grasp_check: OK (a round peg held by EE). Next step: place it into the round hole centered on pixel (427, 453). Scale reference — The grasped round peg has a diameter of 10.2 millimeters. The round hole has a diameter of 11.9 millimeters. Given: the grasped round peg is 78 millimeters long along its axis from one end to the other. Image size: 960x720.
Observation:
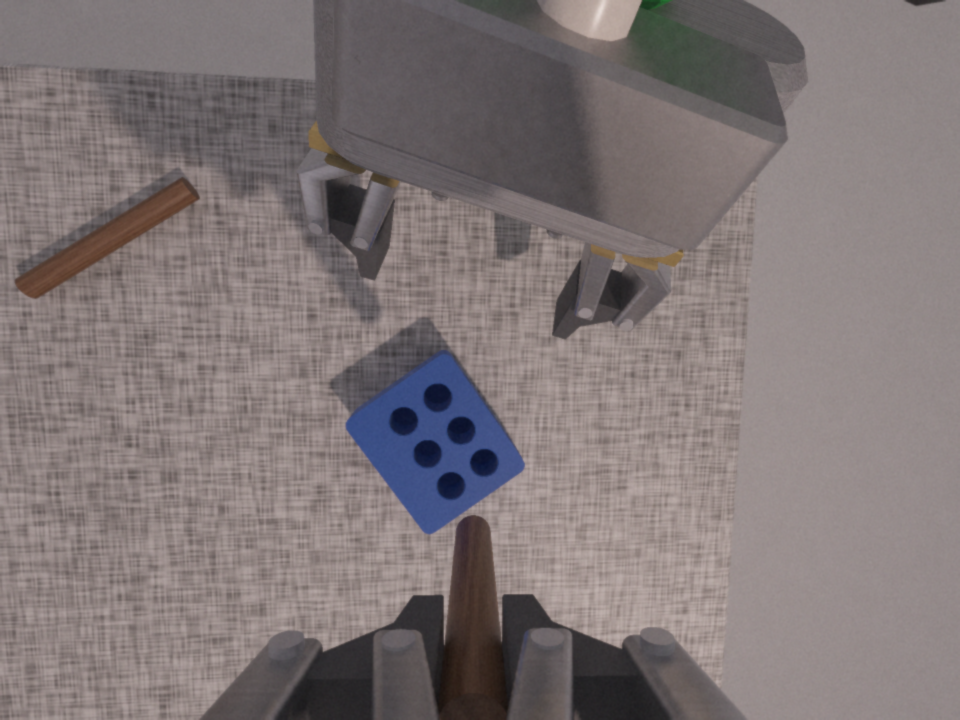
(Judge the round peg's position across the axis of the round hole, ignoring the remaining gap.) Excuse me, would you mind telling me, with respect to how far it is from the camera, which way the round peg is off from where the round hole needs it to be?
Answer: Too far from the camera

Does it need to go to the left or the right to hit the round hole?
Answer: left

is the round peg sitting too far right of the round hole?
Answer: yes

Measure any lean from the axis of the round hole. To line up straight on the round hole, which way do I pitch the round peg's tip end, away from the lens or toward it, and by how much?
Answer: Toward the lens, 6°

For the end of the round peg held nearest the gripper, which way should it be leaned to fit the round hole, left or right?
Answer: right

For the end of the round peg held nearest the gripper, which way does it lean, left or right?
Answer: left

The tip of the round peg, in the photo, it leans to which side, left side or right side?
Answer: right
